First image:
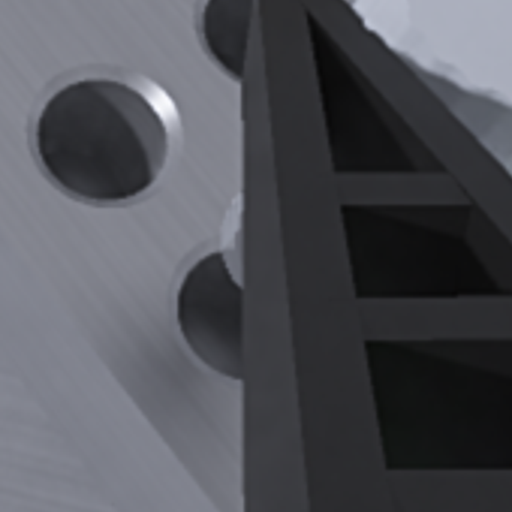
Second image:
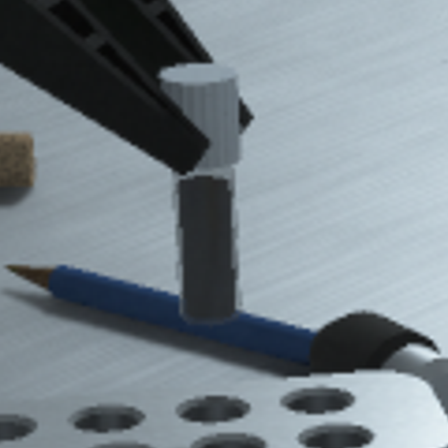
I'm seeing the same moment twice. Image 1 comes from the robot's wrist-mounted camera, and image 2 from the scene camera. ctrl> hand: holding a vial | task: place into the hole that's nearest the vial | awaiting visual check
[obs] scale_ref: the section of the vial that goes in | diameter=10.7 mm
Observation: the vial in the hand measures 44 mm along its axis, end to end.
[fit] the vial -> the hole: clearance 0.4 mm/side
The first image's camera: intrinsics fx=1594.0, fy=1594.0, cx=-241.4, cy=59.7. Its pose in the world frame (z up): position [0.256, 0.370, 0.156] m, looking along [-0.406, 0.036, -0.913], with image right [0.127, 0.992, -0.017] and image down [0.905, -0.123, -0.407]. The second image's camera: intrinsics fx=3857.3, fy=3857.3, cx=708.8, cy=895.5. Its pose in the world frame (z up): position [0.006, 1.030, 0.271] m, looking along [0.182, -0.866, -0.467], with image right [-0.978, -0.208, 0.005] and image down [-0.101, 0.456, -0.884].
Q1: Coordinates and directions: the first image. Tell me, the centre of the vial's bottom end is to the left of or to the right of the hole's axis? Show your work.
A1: Leading end at (291, 250), hole at (249, 310)
Gap along the axis ≈ 16.8 mm
Pushed straight in, it lands at (233, 310)
Its miss has a component of 16.4 px to the left
Scale that way ≈ 12.12 px/mm
Offset = 16.4 / 12.12 = 1.4 mm
So: Left
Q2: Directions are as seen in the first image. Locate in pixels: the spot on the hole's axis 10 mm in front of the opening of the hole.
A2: (283, 276)
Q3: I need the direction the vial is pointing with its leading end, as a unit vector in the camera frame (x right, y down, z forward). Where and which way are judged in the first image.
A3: [0.03, 0.41, 0.91]
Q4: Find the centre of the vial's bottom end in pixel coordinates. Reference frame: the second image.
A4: (210, 316)
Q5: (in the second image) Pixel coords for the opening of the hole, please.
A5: (212, 409)
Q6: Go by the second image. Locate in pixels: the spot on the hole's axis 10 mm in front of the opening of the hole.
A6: (209, 356)
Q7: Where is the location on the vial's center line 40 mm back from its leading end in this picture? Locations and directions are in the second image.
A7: (199, 93)
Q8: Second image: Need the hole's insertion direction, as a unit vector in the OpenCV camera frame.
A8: [0.00, 0.88, 0.47]
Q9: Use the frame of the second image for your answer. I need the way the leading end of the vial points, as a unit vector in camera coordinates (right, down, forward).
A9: [-0.01, 0.89, 0.45]
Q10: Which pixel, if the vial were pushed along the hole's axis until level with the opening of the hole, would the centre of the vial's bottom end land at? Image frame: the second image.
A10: (215, 406)
